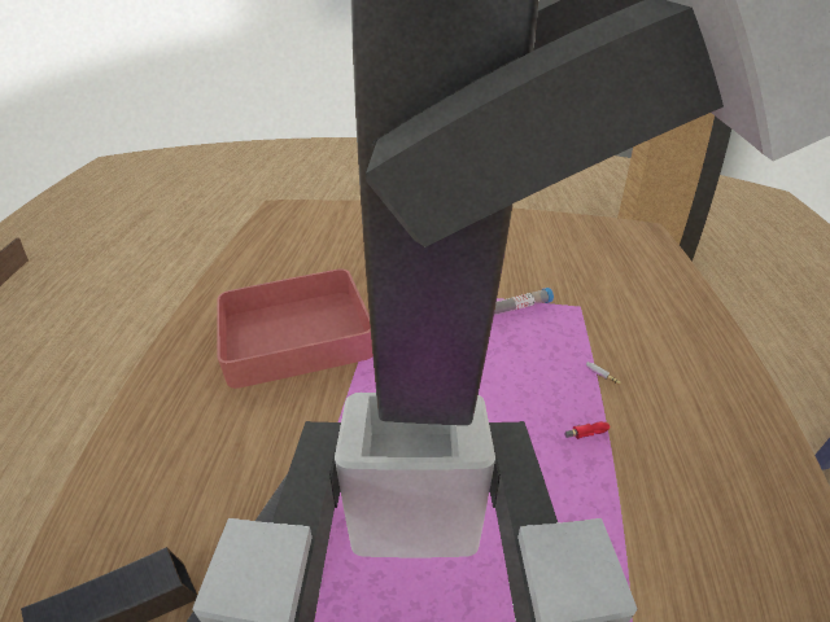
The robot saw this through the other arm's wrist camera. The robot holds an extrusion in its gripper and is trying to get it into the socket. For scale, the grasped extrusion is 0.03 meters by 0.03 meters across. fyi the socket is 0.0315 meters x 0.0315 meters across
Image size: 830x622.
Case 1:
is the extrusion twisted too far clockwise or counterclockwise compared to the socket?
clockwise
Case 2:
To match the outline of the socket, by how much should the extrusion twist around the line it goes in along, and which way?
Anticlockwise, 3.3°.
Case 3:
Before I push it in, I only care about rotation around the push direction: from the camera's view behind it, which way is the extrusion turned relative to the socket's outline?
Clockwise
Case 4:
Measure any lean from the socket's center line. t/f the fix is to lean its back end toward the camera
false
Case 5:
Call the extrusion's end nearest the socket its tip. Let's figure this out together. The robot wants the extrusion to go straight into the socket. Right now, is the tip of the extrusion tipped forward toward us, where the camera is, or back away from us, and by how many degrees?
Back away from us, 16.0 degrees.
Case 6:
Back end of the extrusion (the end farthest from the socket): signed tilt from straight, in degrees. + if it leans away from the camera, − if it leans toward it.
-16.0°
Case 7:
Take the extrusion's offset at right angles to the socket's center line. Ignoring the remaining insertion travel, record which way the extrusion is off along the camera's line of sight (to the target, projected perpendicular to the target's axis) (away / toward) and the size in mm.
Away, 3.4 mm
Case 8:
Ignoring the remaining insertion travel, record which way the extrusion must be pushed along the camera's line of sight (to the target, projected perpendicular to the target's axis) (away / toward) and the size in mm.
Toward, 3.4 mm
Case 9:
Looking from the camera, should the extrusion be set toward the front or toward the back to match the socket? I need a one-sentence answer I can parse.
It should be set toward the front.
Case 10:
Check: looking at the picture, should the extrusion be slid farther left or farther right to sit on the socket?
Farther left
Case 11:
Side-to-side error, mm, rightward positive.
5.6 mm
